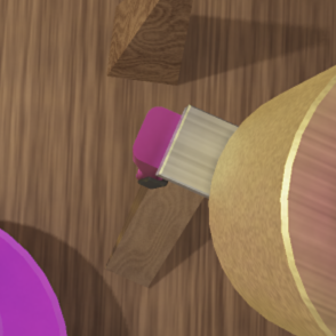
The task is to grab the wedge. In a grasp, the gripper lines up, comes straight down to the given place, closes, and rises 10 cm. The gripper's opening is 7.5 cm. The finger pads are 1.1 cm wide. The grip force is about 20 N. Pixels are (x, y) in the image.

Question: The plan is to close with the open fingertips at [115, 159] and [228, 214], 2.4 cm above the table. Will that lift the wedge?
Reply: Yes
